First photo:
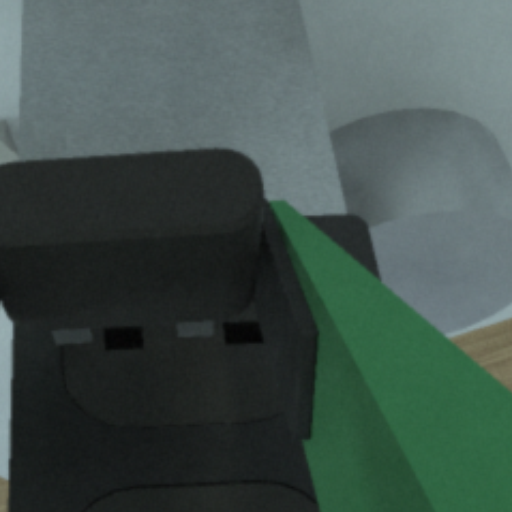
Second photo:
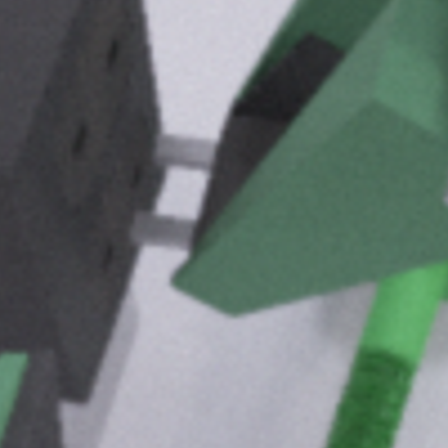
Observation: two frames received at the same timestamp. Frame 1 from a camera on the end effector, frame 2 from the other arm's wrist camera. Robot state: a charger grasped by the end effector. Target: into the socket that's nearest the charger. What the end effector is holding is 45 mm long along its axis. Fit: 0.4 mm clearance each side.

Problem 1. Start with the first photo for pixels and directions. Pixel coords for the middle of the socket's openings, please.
(183, 335)
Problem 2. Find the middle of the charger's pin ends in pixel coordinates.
(133, 331)
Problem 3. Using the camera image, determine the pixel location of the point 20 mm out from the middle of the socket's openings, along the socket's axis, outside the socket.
(187, 275)
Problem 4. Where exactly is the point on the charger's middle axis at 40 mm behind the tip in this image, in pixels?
(117, 209)
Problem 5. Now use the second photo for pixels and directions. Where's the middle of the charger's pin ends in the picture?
(144, 187)
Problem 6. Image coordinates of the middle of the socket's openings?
(122, 217)
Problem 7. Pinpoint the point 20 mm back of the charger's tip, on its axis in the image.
(227, 198)
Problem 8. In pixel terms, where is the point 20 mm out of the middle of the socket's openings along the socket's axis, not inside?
(204, 236)
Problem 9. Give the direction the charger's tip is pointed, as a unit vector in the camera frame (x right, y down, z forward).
[-0.97, -0.16, 0.16]
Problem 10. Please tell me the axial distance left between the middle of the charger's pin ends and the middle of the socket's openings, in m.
0.003 m
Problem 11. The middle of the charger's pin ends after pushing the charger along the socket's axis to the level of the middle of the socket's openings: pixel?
(133, 185)
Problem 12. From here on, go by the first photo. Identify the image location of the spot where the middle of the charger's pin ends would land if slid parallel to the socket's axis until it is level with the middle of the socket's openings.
(134, 338)
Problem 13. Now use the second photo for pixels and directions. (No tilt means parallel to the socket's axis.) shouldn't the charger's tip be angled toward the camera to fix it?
yes
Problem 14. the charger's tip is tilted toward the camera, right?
no
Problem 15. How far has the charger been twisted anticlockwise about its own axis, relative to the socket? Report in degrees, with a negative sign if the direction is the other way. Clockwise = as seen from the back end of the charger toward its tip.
-1
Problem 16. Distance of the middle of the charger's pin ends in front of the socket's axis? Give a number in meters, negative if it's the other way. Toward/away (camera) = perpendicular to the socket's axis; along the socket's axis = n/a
-0.004
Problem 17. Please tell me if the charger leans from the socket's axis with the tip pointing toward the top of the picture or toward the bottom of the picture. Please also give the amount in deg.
down, 5 degrees
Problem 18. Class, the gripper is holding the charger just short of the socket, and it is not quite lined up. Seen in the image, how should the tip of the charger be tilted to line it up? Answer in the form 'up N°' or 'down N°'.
up 5°
